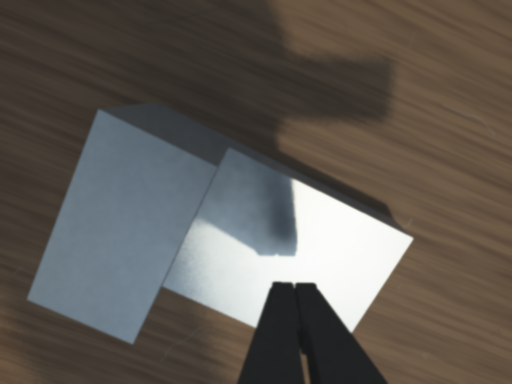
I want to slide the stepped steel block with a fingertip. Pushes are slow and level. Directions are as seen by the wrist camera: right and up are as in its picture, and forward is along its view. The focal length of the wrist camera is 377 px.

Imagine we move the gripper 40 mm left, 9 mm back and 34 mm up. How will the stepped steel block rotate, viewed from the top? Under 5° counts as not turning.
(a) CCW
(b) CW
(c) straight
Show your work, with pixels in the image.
The push goes from (293, 292) to (140, 166).
In the image, it goes mostly left.
The center of mass is at (214, 229). Projected to the push's height, it's at (206, 254).
The push's line passes above the center of mass.
Pushing left, above the center of mass, turns it counterclockwise.
Answer: a

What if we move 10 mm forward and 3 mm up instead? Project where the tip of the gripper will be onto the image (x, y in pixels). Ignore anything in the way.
(290, 272)

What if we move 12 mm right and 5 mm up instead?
(335, 274)

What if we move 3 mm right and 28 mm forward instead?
(295, 271)

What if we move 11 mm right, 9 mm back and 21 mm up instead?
(341, 217)
